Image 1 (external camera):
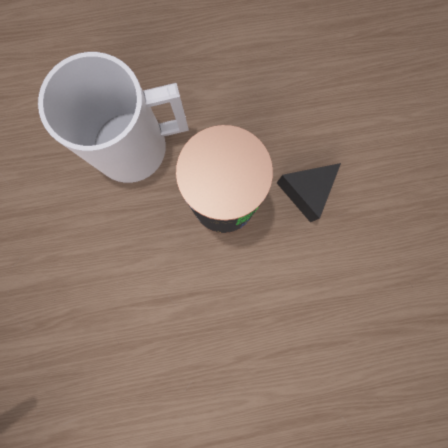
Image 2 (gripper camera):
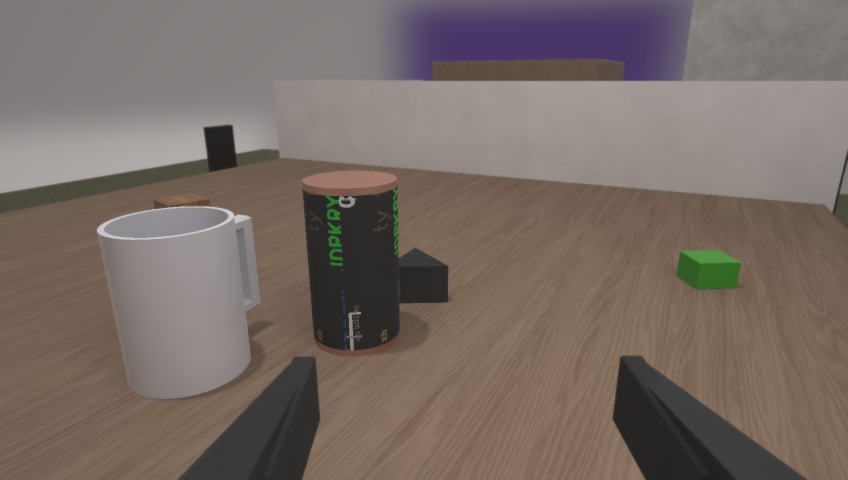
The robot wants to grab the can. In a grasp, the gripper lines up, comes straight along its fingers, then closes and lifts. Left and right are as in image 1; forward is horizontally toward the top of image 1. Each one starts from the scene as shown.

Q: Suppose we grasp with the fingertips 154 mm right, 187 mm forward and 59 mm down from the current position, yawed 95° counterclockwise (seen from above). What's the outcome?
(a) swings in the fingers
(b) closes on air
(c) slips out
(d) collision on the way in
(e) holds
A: d

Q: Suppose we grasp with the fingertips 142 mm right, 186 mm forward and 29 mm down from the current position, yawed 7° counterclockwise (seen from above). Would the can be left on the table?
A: Yes

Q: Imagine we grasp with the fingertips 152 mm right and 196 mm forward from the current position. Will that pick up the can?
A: Yes.

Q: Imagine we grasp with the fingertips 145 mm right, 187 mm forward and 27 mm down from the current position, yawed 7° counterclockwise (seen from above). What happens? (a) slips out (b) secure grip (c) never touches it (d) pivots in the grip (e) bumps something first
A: a

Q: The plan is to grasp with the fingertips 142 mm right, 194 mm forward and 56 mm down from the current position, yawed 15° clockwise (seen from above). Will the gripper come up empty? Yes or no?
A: Yes

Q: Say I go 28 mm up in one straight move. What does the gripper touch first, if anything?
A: Nothing

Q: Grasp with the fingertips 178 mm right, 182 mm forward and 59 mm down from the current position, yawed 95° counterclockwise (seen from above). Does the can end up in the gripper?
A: No

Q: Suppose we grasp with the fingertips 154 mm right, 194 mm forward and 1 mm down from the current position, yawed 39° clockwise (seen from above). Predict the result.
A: A finger hits the mug on the way in.
